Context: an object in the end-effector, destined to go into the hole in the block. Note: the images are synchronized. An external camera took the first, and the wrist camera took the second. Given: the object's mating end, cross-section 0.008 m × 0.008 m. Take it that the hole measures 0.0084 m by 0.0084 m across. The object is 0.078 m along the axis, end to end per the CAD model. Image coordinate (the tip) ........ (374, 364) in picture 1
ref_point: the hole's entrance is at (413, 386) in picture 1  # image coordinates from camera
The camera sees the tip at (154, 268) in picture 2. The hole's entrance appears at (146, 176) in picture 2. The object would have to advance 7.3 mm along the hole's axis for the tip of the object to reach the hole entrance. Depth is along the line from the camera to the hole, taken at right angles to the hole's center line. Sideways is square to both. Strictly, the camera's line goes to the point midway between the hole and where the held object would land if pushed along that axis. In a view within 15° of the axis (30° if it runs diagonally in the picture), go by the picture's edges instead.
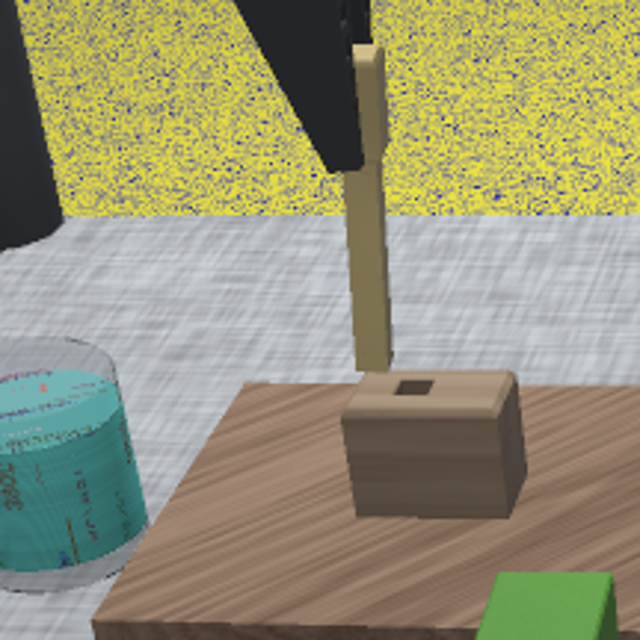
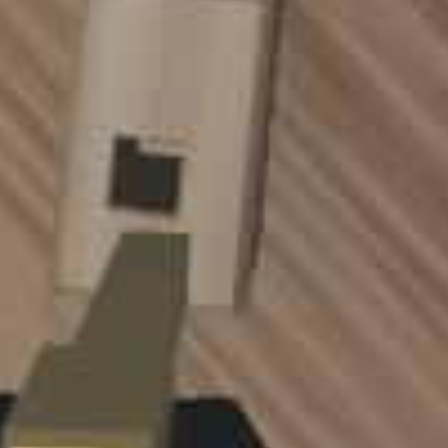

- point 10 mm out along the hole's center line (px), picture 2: (134, 199)

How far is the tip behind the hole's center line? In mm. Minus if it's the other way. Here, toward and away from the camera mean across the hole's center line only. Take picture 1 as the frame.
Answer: -0.4

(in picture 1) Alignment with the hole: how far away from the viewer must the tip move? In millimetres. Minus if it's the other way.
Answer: 0.4
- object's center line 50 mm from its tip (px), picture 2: (112, 399)

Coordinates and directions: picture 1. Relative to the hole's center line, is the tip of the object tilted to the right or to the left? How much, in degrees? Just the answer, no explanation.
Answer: left, 4.5 deg

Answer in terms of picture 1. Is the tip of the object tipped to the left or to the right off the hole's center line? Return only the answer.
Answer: left
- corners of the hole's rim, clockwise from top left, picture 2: (116, 136), (183, 145), (176, 215), (108, 207)
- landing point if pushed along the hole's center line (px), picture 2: (162, 248)
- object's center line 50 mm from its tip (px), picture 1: (362, 170)

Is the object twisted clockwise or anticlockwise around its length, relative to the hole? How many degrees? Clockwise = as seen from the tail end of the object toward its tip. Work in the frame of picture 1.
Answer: anticlockwise, 4.1 deg

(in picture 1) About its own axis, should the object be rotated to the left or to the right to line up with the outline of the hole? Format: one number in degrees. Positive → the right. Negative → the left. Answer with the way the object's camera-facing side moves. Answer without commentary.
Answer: -4.1
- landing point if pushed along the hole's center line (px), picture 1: (378, 391)

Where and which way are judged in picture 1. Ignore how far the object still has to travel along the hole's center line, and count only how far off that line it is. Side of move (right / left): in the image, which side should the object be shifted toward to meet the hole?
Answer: Right

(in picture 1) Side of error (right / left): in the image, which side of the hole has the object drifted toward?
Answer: Left

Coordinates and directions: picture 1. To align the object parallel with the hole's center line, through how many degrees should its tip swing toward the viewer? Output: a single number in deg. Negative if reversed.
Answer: 4.1

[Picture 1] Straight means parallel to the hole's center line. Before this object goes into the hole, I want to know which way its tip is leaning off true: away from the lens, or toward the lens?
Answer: Away from the lens

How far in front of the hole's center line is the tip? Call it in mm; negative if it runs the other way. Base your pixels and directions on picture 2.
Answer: -6.8

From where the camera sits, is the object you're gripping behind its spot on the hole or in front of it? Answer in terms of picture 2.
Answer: Behind

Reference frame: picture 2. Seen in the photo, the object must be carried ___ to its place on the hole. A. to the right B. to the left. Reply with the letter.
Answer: B

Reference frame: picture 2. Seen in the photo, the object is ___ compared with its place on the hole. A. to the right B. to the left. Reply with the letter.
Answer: A
